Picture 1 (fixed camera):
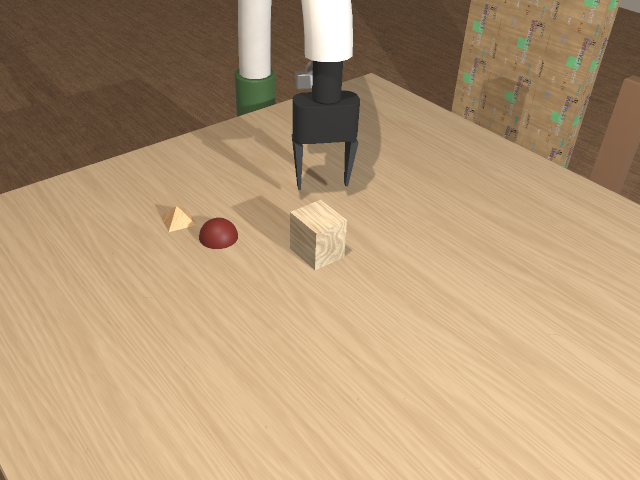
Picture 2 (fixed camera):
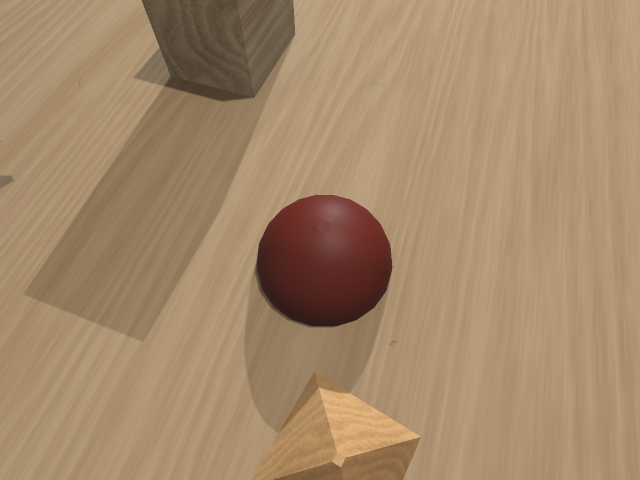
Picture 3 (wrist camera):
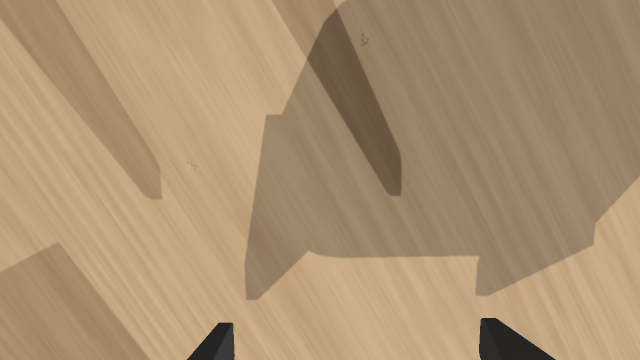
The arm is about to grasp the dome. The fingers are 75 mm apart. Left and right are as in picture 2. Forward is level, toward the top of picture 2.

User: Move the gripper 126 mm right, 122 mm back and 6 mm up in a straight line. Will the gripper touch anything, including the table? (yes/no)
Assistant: no
